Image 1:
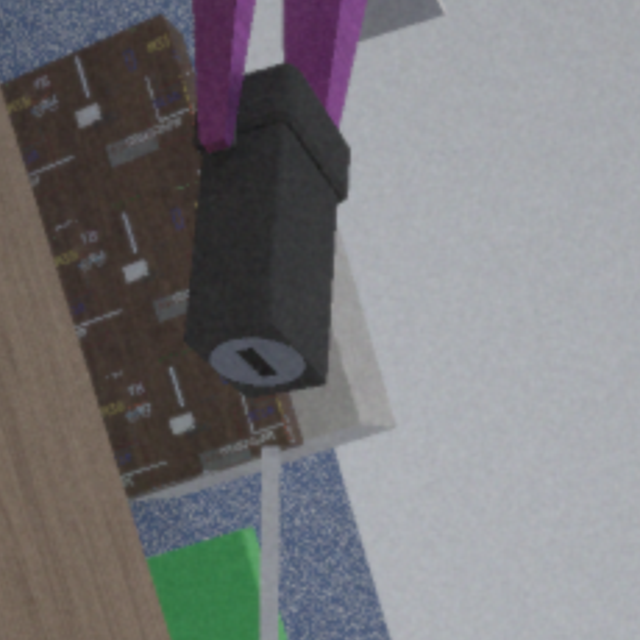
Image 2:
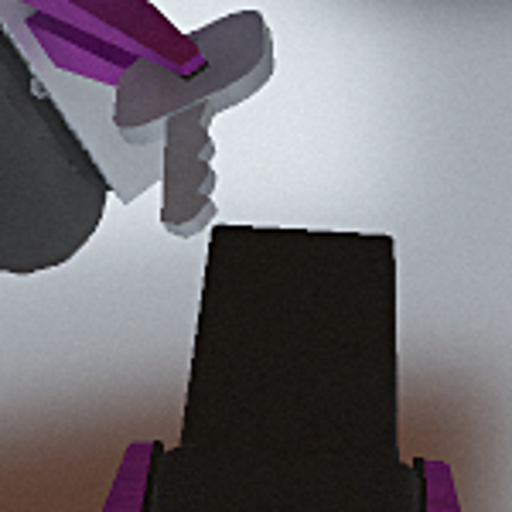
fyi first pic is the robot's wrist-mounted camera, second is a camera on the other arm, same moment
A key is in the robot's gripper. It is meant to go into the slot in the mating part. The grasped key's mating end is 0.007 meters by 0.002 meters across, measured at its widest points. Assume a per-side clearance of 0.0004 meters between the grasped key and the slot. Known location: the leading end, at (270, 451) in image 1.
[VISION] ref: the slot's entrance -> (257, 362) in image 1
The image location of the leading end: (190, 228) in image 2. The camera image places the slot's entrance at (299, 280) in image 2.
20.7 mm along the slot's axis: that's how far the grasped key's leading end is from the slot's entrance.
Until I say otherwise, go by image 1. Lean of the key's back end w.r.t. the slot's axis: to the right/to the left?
right

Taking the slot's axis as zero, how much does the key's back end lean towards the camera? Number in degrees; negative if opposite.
8

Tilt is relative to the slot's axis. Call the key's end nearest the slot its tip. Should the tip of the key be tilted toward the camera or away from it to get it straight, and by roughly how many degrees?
Toward the camera, 8°

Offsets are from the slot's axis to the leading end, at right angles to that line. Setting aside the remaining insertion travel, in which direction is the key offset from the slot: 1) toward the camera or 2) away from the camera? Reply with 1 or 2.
1

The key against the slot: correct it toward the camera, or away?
away

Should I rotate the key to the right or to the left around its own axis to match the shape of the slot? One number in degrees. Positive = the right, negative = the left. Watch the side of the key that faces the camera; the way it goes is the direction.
-28

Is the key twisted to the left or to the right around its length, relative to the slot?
right
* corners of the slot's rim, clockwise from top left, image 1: (234, 350), (252, 347), (279, 373), (262, 377)
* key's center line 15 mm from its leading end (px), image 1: (269, 565)
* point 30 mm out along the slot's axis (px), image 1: (241, 569)
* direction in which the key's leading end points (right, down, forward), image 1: [0.00, -0.91, 0.41]
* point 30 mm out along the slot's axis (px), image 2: (310, 116)
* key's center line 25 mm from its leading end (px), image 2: (192, 129)
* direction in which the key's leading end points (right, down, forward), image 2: [0.06, 0.53, -0.84]
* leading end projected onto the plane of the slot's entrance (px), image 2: (170, 348)
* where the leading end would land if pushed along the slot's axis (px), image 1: (281, 297)

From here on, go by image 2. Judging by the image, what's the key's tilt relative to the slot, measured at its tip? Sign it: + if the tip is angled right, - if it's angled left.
5°

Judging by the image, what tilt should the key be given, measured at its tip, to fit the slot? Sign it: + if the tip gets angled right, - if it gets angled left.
-5°
